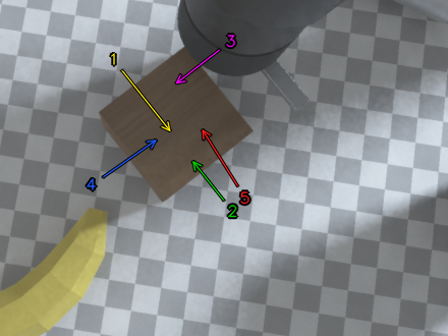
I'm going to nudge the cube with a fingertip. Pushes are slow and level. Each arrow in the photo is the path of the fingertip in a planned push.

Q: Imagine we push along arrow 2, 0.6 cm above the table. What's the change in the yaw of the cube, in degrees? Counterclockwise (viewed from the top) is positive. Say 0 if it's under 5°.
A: 0
